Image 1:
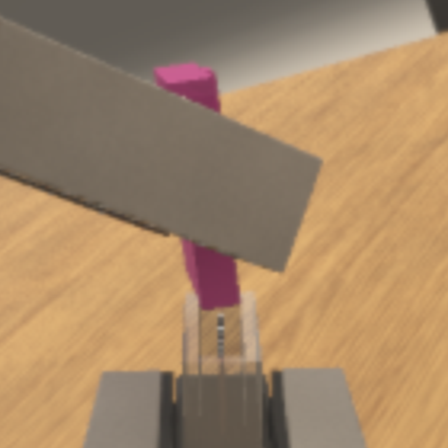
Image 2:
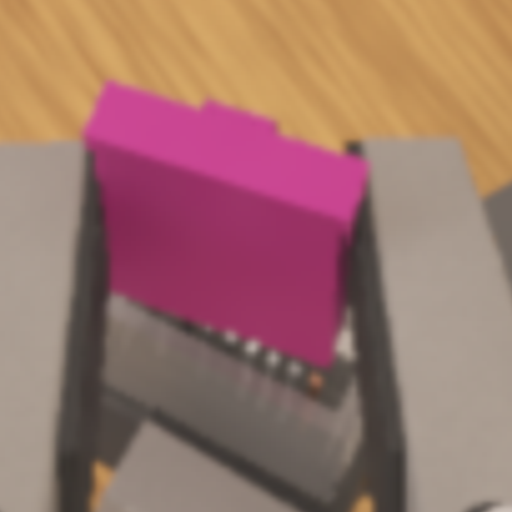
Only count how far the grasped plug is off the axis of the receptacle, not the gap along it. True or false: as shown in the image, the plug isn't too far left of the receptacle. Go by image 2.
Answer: False

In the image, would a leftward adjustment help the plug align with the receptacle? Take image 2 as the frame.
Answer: No

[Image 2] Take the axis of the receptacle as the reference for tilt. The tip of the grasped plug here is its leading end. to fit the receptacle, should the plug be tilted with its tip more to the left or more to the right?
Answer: left

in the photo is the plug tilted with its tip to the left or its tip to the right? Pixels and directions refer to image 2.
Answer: right

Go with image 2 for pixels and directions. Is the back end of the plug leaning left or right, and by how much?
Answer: Left, 5°

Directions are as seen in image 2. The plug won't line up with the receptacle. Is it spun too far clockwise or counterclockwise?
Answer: It's spun 7° too far counterclockwise.

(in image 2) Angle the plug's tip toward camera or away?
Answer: toward

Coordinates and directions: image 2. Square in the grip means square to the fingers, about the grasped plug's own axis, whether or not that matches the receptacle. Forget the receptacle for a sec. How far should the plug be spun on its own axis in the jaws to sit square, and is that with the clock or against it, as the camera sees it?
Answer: 21 degrees against the clock

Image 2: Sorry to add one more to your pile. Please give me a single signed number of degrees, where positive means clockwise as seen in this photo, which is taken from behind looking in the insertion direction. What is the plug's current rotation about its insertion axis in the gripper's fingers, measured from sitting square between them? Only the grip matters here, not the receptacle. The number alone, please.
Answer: 21

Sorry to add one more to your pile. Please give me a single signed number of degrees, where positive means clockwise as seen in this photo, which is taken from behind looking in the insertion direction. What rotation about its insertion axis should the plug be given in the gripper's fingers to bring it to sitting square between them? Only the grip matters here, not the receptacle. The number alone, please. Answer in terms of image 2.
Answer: -21
